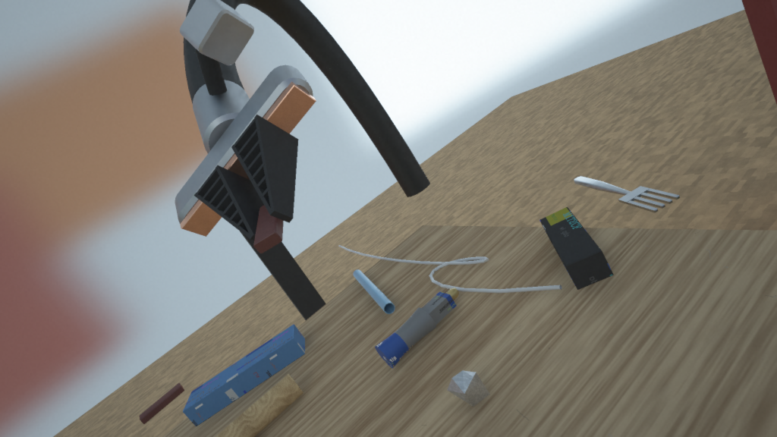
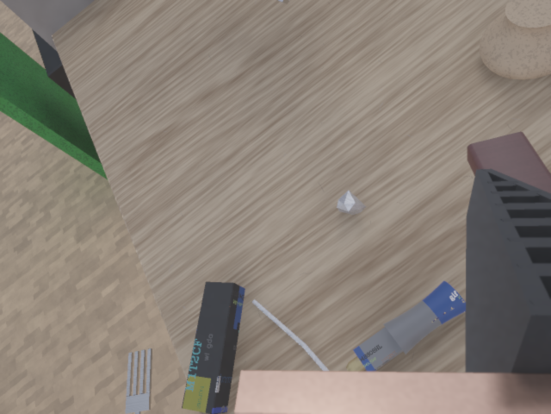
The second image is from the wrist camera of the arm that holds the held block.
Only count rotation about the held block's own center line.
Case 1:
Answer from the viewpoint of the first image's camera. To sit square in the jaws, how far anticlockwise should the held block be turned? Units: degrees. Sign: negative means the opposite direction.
18
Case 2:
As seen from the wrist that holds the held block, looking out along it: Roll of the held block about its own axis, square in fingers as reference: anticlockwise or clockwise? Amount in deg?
18° anticlockwise
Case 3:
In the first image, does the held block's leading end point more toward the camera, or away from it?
Toward
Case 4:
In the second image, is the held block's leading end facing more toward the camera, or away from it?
Away
